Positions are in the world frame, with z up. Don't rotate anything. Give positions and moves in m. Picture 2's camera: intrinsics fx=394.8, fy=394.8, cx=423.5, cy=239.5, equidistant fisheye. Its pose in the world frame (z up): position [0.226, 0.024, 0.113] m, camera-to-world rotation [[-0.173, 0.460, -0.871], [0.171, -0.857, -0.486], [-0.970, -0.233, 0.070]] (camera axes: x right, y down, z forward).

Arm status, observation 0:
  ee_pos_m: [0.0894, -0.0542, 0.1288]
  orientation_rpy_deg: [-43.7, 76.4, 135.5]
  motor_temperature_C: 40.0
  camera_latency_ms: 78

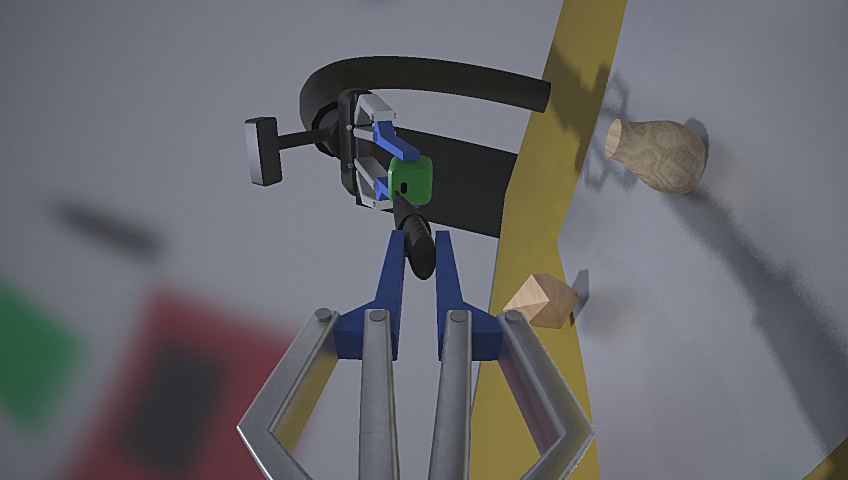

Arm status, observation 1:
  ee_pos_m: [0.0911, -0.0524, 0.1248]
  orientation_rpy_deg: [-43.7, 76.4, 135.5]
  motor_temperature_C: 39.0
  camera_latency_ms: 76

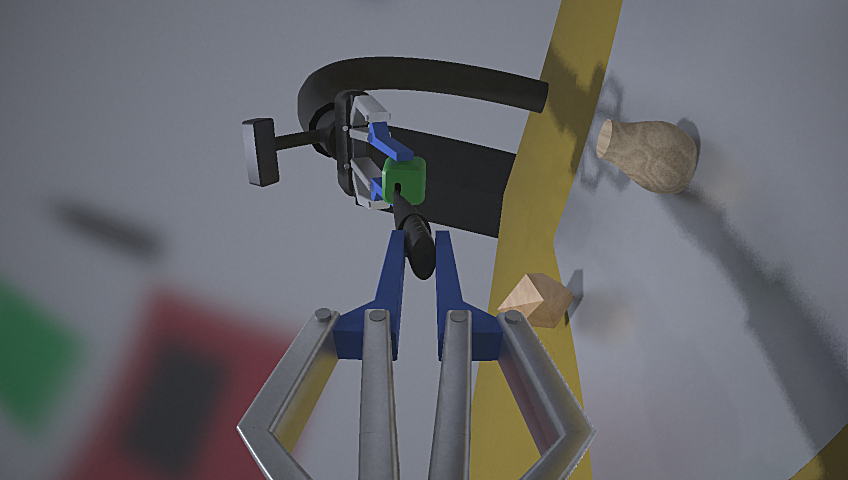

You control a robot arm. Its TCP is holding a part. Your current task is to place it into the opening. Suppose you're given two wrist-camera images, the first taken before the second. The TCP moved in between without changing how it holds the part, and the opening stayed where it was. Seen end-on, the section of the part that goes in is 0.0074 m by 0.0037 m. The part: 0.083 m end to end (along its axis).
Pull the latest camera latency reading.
76 ms

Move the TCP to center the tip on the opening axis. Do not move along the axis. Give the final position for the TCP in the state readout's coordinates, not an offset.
[0.0911, -0.0564, 0.1246]
